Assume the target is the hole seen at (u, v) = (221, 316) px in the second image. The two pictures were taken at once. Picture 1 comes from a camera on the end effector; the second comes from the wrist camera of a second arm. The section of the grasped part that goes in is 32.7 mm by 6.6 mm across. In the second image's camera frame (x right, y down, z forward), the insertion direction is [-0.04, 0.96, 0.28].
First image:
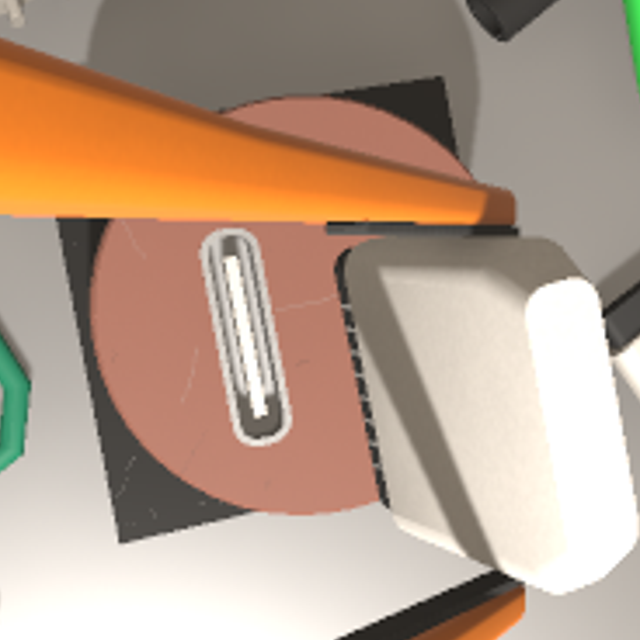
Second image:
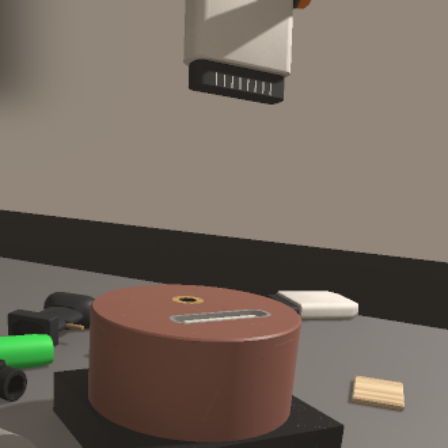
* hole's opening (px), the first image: [246, 336]
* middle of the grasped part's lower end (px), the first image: [381, 378]
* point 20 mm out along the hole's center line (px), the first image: [260, 341]
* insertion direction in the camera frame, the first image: [-0.32, 0.03, 0.95]
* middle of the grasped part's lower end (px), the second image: [237, 95]
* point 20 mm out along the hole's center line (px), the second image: [226, 253]
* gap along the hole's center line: 66.8 mm
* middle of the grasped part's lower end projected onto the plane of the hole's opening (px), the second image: [218, 308]
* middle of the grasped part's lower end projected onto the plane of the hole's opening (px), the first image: [302, 352]
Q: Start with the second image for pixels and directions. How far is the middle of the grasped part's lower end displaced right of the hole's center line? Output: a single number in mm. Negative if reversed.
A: -1.0
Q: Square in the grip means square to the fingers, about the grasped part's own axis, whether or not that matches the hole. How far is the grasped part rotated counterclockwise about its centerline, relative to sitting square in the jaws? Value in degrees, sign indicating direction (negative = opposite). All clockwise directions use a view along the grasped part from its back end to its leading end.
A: 12
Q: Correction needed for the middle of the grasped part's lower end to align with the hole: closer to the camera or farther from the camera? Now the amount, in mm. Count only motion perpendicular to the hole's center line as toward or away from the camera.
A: closer, 9.3 mm
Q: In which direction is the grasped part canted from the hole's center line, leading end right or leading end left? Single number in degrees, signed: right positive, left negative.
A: 3
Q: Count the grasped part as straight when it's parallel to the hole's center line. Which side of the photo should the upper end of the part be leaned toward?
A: The right.
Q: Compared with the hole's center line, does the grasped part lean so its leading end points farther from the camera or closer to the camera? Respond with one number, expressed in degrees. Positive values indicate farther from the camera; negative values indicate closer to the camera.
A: -13
